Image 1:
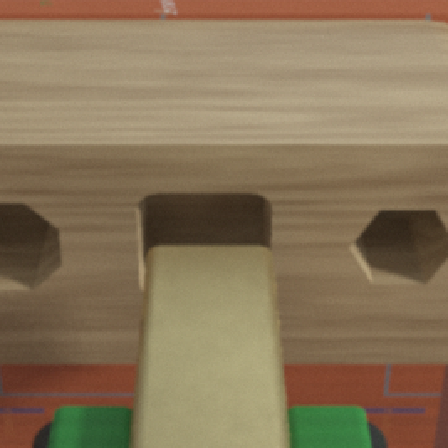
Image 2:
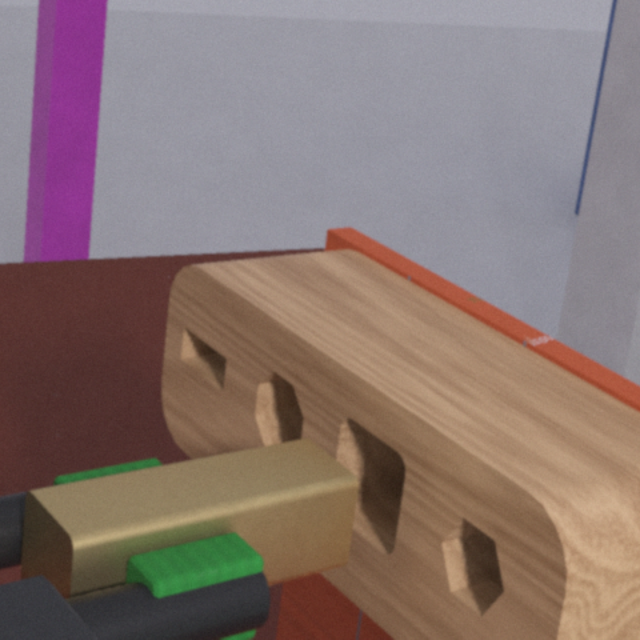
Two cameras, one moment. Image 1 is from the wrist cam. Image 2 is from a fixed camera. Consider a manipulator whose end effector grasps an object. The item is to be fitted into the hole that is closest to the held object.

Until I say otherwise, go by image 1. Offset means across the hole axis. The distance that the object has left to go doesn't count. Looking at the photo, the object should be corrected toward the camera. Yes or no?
Yes
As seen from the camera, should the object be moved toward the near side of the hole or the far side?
near
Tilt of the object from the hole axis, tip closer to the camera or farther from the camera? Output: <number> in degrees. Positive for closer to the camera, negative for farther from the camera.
0
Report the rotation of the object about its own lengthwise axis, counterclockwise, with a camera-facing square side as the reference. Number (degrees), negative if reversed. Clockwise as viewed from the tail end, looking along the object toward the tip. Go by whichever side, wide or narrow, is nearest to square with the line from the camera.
0
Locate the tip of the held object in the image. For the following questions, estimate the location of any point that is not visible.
[209, 295]
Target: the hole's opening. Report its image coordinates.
[204, 247]
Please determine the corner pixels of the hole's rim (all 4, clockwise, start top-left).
[136, 193], [272, 193], [269, 299], [140, 299]
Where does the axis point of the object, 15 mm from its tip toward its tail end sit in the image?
[209, 389]
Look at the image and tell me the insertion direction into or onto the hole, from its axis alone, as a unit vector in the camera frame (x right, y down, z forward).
[0.00, -0.46, 0.89]
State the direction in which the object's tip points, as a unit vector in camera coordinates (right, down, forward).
[0.00, -0.45, 0.89]
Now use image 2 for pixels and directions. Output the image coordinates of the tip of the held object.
[324, 501]
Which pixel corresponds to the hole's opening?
[367, 485]
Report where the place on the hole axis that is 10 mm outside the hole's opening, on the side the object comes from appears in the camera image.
[313, 497]
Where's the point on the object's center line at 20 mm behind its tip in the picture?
[208, 527]
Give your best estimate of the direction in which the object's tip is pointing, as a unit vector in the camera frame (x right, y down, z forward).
[0.79, -0.08, 0.60]
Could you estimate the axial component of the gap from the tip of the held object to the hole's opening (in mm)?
8.3
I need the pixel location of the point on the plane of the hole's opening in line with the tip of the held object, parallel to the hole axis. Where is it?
[369, 491]
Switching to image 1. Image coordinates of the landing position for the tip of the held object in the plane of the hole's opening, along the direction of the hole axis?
[209, 252]
